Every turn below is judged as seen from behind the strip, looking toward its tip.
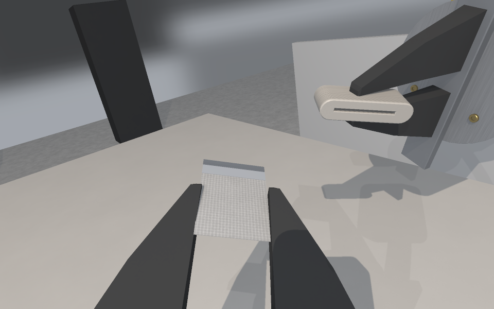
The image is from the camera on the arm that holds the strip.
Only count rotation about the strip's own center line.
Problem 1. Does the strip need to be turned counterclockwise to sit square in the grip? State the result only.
yes
